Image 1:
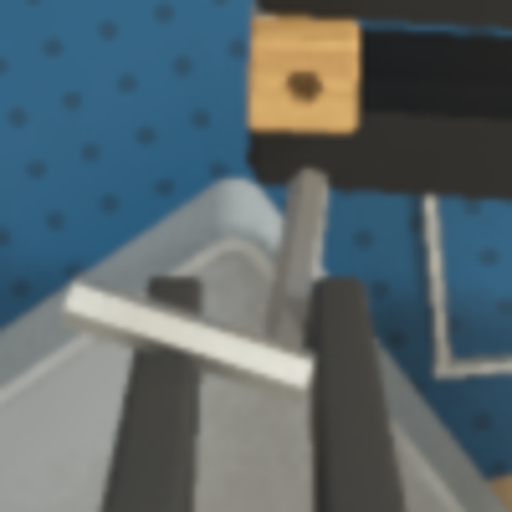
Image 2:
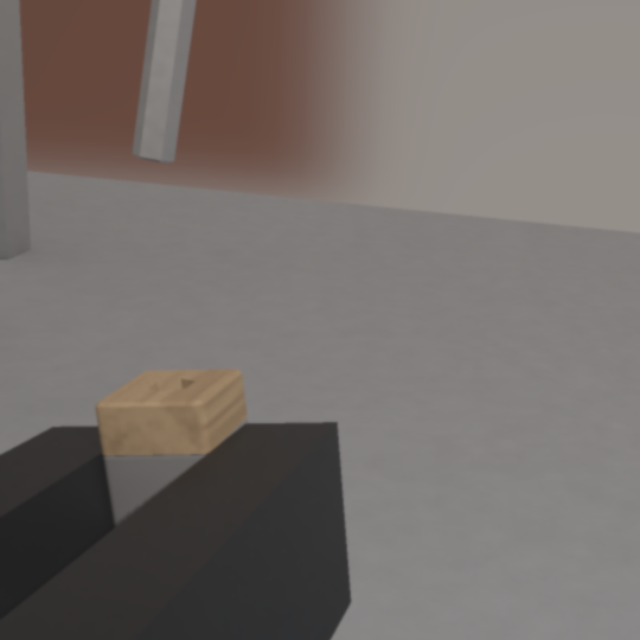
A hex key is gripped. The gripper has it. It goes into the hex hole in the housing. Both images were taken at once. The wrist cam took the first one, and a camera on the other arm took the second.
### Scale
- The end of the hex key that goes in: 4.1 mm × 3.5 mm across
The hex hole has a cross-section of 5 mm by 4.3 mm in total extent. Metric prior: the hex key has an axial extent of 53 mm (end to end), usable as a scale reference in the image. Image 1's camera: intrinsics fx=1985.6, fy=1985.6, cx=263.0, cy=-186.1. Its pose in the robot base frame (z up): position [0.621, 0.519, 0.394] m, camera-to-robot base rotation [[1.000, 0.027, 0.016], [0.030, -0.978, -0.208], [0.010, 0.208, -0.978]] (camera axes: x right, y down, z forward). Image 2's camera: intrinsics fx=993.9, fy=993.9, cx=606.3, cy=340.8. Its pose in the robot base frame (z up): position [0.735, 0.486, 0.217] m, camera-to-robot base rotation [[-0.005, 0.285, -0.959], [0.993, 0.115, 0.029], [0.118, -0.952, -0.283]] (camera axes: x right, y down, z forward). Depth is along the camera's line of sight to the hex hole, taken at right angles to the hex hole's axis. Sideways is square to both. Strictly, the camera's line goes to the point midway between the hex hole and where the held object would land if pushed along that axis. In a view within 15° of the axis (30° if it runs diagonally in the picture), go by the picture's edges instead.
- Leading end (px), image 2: (153, 159)
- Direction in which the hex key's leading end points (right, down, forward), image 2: [-0.22, 0.95, 0.20]
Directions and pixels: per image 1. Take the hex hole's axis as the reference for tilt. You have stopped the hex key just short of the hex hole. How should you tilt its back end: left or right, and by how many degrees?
Right, 3°
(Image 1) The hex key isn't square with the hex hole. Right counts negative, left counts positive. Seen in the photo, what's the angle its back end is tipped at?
3°
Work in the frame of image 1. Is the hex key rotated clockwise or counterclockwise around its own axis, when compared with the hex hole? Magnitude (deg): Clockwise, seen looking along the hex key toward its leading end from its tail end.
15° clockwise
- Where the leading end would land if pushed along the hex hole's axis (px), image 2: (183, 386)
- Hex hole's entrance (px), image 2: (171, 384)
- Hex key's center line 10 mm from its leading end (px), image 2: (165, 63)
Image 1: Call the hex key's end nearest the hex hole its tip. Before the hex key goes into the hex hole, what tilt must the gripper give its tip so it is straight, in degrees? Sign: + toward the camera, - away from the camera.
+14°
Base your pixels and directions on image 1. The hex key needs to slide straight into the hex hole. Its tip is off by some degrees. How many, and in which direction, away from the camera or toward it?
14 degrees, away from the camera.
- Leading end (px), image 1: (309, 186)
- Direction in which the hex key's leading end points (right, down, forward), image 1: [0.06, -0.10, 0.99]
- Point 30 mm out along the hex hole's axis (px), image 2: (133, 111)
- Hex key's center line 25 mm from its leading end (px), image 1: (298, 264)
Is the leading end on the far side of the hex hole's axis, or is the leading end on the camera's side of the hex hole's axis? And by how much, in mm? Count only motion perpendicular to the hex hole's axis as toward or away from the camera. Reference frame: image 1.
1.6 mm to the camera's side
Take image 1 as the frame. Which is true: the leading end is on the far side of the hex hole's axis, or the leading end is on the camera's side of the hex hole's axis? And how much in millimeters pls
1.6 mm to the camera's side
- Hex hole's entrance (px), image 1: (302, 87)
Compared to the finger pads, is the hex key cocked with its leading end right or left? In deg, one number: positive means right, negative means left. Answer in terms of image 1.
4
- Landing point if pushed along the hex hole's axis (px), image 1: (308, 74)
